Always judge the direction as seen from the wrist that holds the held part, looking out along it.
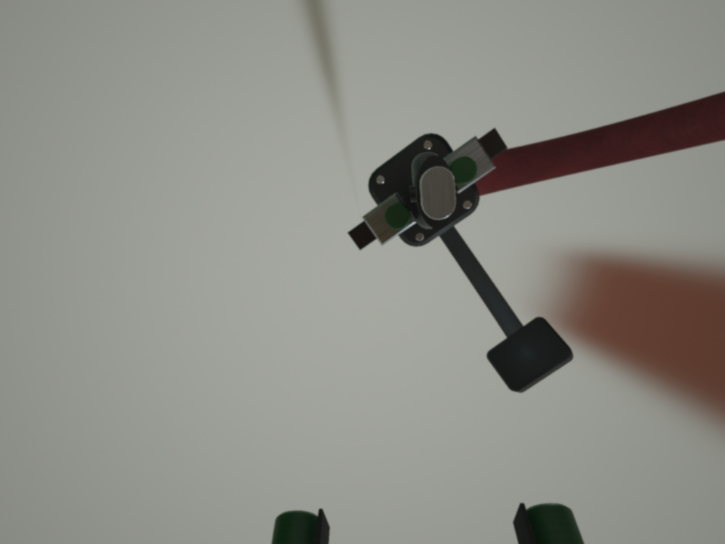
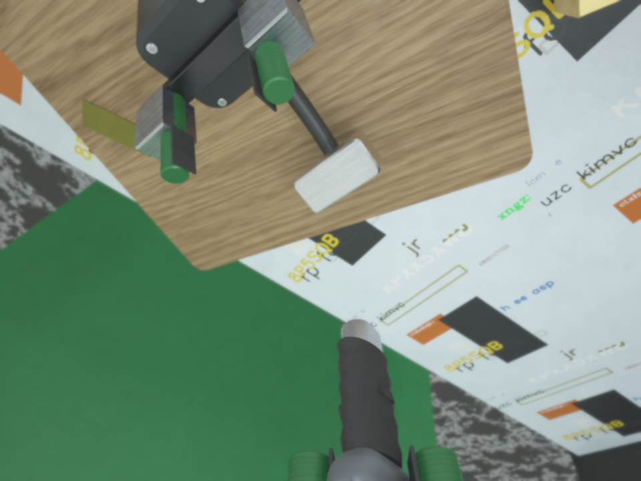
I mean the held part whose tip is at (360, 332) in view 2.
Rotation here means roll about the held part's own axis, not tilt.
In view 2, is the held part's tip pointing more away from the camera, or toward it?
away
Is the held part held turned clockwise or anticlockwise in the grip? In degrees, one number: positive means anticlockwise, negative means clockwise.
30
